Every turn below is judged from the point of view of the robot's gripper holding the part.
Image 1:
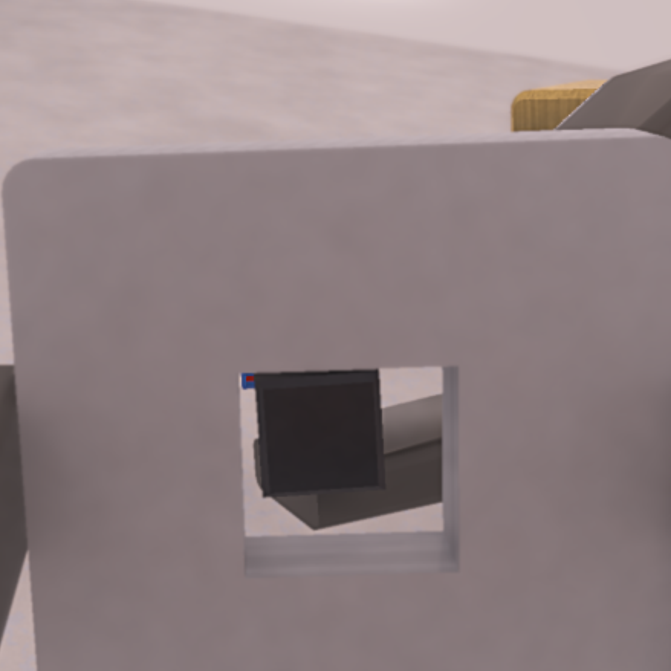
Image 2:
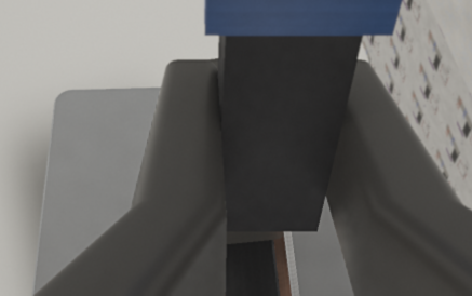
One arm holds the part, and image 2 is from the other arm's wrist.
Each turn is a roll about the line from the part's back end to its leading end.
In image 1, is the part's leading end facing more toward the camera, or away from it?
Away
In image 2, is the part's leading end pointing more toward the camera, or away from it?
Toward
